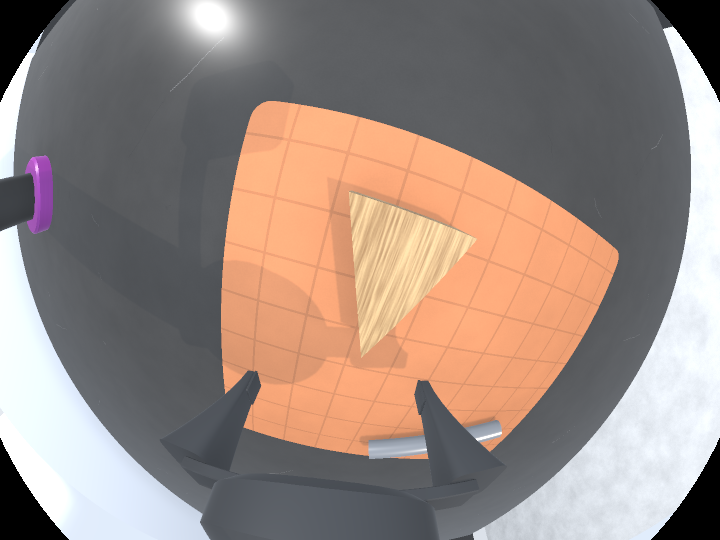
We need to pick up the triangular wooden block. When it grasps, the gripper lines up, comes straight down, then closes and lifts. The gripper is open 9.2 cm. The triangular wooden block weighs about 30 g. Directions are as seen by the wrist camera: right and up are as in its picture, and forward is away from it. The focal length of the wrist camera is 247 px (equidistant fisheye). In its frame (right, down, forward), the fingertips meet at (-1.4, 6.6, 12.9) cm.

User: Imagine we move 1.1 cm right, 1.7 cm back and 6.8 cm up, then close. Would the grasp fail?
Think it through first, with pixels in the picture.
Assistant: Open fingertips: (258, 263) and (451, 270)
Their height above the table: 1.4 cm
Way in: clear.
The fingers overlap it by 1.1 cm from their tips.
Width at the pads: 3.8 cm
Once gripped, the pads press on it about 20° from head-on.
Weight: about 30 g
Center of mass: (393, 261), 0.4 cm horizontally from the middle of where it's gripped
The pads can hold that.
Answer: No.

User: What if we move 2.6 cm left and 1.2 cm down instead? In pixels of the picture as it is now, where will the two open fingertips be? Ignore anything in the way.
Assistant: (225, 389) and (370, 405)

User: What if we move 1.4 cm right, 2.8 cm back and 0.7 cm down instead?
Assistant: (267, 415) and (452, 419)
